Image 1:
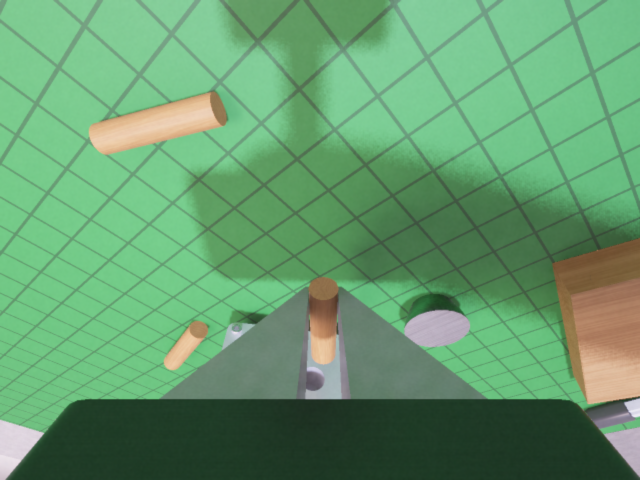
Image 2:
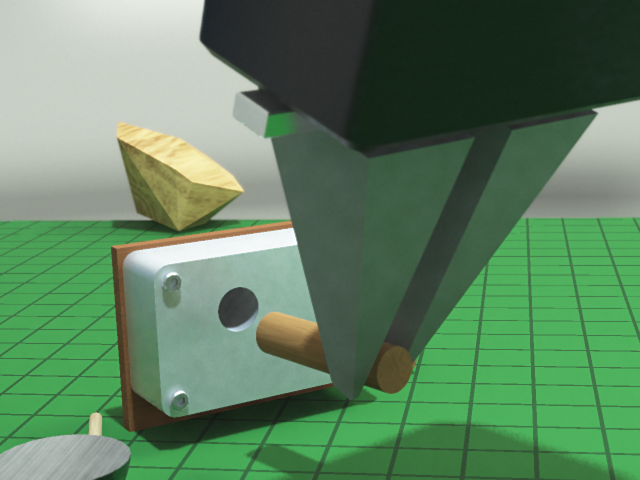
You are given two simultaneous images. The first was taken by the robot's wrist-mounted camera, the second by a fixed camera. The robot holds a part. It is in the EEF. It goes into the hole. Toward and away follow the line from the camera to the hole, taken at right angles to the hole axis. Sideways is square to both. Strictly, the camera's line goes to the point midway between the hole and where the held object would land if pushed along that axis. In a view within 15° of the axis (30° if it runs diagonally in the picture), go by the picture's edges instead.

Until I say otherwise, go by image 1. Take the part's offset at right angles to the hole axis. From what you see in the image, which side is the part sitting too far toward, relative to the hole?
The right
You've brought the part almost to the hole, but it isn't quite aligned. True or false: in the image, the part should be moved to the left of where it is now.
True
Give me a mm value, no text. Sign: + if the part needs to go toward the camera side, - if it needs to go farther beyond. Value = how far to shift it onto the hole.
1.8
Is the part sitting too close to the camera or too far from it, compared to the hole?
Too far
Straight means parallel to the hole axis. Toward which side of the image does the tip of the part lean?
Right
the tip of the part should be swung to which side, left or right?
left
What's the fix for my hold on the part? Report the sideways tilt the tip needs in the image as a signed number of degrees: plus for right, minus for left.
-9°
